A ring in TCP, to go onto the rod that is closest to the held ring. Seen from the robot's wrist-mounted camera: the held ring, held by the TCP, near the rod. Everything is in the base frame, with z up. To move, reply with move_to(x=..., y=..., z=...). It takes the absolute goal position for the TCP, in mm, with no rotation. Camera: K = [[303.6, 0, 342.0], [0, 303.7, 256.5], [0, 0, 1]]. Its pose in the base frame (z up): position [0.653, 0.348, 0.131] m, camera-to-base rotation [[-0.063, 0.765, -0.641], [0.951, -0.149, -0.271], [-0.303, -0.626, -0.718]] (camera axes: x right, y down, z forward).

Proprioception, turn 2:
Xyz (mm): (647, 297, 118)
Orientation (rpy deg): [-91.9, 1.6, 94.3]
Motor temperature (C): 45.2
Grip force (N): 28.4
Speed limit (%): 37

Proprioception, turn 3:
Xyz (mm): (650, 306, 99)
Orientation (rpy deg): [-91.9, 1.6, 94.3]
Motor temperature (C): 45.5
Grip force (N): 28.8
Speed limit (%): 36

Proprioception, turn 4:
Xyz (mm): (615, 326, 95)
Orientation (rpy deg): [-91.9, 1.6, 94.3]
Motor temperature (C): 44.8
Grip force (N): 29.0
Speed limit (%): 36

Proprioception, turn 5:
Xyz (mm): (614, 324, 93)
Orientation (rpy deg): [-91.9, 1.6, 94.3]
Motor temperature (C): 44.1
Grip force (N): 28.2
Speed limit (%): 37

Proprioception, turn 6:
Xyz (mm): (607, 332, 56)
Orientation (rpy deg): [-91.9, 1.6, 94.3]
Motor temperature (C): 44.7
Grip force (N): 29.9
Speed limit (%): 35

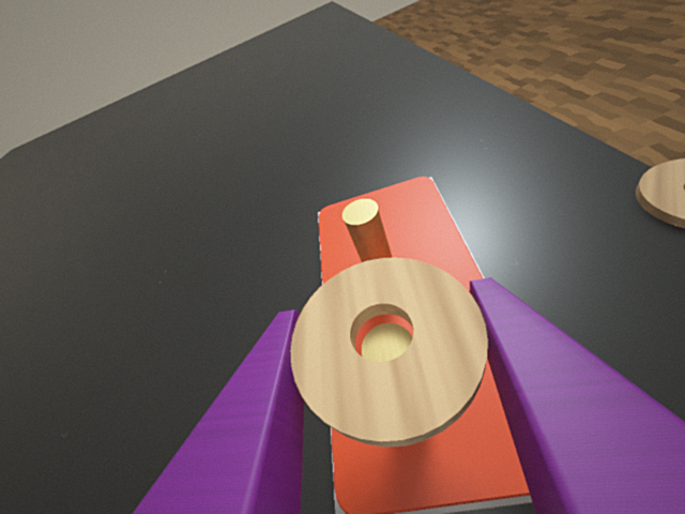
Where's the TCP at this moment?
(607, 332, 56)
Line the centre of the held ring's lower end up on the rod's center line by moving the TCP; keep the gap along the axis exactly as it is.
move_to(x=608, y=333, z=56)
